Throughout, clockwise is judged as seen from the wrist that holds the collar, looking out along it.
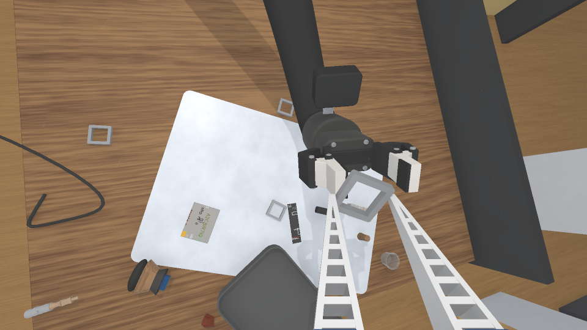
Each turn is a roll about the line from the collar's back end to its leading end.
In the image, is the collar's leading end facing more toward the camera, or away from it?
Away
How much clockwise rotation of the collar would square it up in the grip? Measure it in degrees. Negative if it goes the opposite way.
-24
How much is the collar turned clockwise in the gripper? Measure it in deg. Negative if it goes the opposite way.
24
